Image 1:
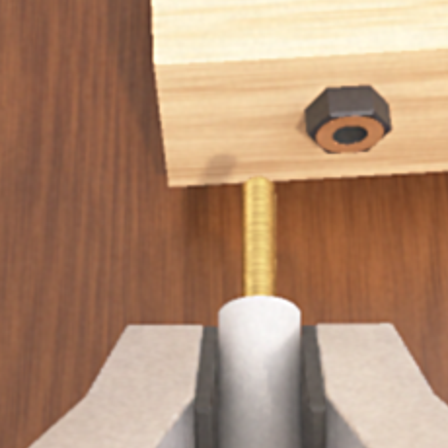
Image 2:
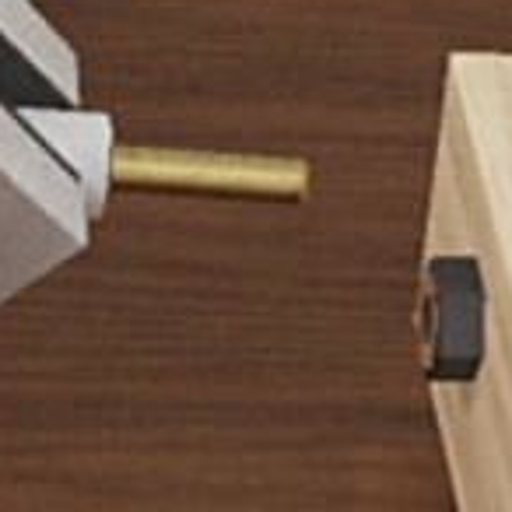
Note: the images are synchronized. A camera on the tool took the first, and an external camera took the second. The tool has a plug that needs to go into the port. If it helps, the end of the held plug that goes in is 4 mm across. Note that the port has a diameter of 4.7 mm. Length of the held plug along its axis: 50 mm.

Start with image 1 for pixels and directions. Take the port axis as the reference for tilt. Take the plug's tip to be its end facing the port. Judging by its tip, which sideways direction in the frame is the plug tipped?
Right
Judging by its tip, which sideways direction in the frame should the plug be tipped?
Left
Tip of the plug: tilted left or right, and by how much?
Right by 3°
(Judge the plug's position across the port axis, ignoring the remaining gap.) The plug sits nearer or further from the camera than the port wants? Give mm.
Nearer, 7 mm.
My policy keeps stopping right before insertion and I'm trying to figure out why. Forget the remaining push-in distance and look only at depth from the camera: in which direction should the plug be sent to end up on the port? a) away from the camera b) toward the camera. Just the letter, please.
a
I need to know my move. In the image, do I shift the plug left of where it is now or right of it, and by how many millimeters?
Right of it, 12 mm
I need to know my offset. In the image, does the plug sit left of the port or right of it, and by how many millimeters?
Left of it, 12 mm
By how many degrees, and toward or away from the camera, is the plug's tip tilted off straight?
3 degrees, away from the camera.
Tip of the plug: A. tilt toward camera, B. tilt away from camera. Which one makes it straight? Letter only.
A
